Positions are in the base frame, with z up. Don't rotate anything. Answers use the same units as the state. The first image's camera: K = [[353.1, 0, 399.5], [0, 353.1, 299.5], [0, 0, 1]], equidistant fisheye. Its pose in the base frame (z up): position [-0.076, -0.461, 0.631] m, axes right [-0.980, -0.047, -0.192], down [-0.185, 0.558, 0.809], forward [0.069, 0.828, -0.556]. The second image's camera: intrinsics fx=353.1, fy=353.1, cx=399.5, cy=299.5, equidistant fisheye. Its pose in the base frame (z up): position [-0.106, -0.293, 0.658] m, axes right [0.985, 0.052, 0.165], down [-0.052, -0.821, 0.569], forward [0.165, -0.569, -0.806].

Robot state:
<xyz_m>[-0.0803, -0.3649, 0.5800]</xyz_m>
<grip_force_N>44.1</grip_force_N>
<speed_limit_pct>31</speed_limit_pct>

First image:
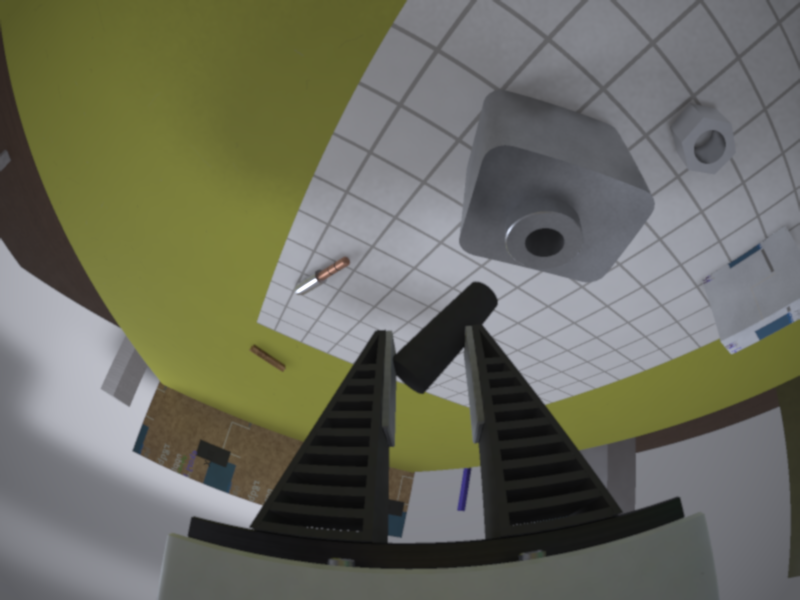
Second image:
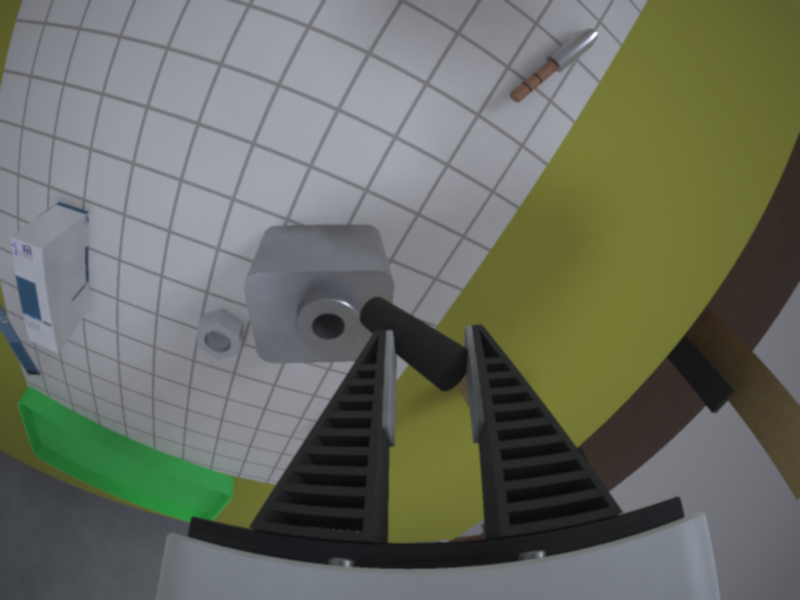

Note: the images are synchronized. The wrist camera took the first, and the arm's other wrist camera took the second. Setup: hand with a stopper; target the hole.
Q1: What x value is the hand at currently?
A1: -0.0803 m
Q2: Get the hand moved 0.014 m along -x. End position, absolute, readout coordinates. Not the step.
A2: [-0.0943, -0.3649, 0.5800]
